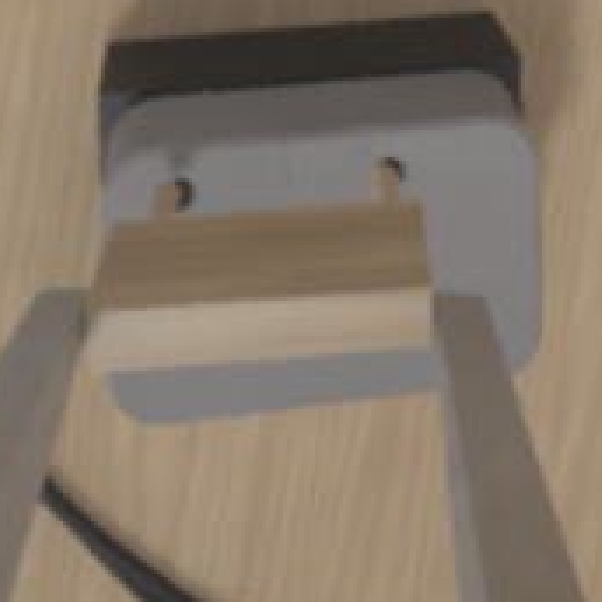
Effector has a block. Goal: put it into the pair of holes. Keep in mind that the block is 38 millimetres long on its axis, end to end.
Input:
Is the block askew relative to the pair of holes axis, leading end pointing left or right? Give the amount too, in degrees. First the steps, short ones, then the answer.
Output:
Leading end at (276, 183)
30 mm back along its center line: (264, 293)
If it were straight, that would be at (289, 301)
The difference has a component of 24.9 px left
At about 7.36 px/mm, that's 24.9 / 7.36 = 3.4 mm
Its back end leans asin(3.4 / 30) = 7° that way, so its leading end points right
Final answer: right, 7°
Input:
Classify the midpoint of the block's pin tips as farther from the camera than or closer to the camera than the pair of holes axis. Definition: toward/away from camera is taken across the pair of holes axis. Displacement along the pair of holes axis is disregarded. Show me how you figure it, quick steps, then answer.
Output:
Leading end at (276, 183), pair of holes at (286, 184)
Gap along the axis ≈ 5.9 mm
Pushed straight in, it lands at (274, 164)
Its miss has a component of 21.9 px closer to the camera
Scale that way ≈ 5.74 px/mm
Offset = 21.9 / 5.74 = 3.8 mm
Final answer: closer
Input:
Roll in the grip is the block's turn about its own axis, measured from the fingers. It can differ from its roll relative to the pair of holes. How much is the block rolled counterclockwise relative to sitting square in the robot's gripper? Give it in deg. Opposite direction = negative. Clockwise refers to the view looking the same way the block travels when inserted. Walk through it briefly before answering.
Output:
Across its leading end, its midline runs from (155, 192) to (397, 174)
Square in the fingers, that would run from (154, 182) to (397, 185)
So it's rolled about 5° counterclockwise
Final answer: 5
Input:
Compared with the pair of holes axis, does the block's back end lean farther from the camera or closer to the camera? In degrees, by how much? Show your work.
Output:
Leading end at (276, 183)
30 mm back along its center line: (264, 293)
If it were straight, that would be at (289, 301)
The difference has a component of 11.8 px closer to the camera
At about 6.95 px/mm, that's 11.8 / 6.95 = 1.7 mm
Its back end leans asin(1.7 / 30) = 3° that way, so its leading end points farther from the camera
Final answer: closer, 3°
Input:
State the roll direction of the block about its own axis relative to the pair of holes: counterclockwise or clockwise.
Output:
counterclockwise
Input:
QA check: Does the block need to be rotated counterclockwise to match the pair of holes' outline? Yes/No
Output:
No
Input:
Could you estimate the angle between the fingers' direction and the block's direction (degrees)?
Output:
0°
